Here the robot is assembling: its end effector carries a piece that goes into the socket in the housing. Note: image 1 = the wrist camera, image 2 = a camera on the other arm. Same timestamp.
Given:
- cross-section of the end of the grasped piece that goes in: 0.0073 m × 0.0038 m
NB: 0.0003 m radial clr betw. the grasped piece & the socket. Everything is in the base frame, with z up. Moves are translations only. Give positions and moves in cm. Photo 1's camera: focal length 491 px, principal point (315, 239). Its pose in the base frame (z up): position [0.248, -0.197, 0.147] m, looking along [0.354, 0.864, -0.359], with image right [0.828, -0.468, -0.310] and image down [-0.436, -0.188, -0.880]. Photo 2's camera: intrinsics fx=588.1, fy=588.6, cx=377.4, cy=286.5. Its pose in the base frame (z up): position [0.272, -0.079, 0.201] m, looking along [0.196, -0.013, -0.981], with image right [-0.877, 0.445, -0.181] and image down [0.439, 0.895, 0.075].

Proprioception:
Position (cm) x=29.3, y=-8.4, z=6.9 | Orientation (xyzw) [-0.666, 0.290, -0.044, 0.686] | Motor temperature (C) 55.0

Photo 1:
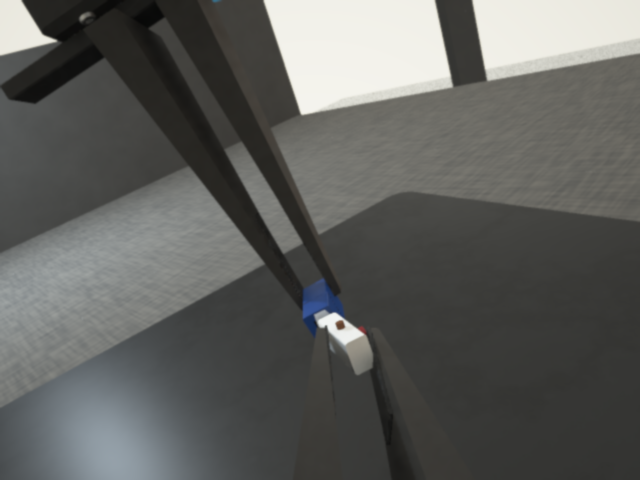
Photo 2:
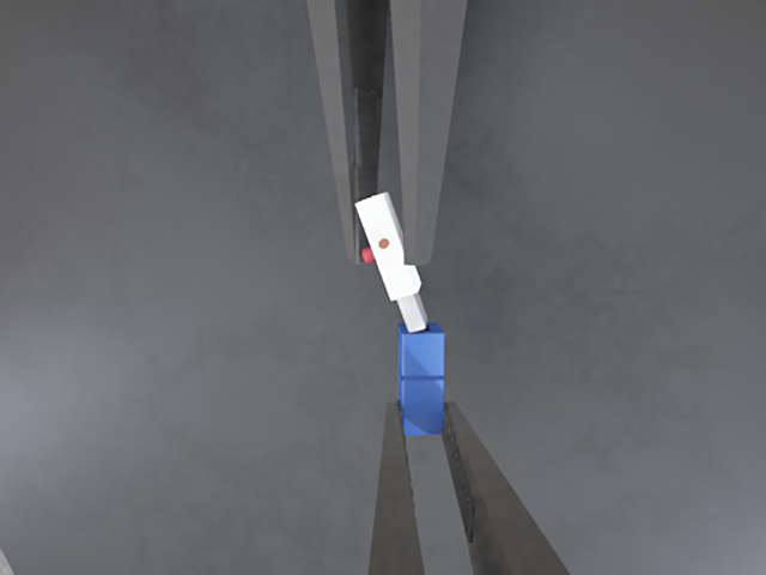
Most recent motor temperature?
55.0 C
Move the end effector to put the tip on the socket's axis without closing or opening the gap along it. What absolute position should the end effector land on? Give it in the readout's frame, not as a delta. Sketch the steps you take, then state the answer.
Now at x=29.3, y=-8.4, z=6.9
Move by x=0.0, y=0.0, z=-0.3
x: 29.3 + 0.0 = 29.3
y: -8.4 + 0.0 = -8.4
z: 6.9 - 0.3 = 6.6
Final answer: x=29.3, y=-8.4, z=6.6
